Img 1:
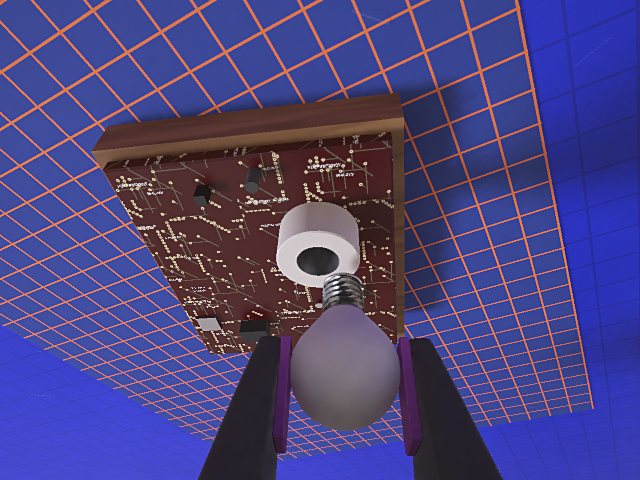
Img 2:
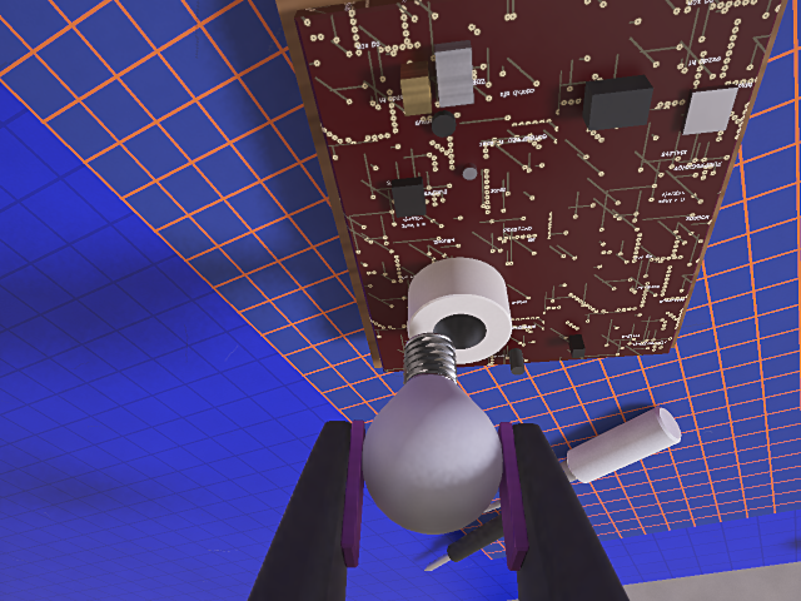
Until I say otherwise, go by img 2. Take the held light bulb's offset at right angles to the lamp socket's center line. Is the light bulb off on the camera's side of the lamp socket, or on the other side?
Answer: the camera's side
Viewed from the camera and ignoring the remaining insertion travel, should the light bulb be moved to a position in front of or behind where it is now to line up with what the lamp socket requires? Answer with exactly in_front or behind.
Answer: behind
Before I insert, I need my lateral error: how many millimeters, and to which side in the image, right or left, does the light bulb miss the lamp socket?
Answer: 7 mm, left
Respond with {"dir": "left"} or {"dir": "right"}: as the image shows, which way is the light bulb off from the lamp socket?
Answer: {"dir": "left"}
